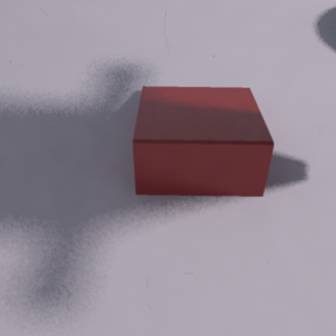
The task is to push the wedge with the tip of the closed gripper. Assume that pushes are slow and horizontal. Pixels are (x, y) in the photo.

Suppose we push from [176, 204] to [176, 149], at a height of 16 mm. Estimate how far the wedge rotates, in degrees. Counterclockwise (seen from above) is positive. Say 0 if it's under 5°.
-15
